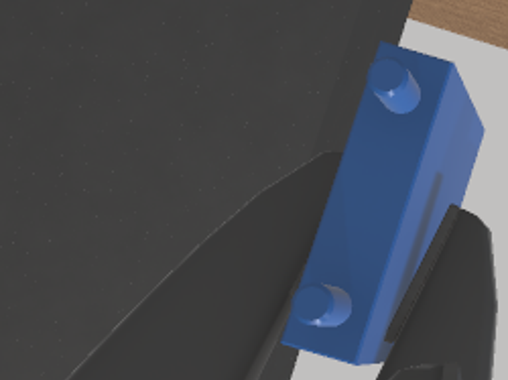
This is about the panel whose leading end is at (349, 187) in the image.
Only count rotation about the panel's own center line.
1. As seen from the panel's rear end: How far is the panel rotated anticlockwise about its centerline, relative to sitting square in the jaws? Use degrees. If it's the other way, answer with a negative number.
-9
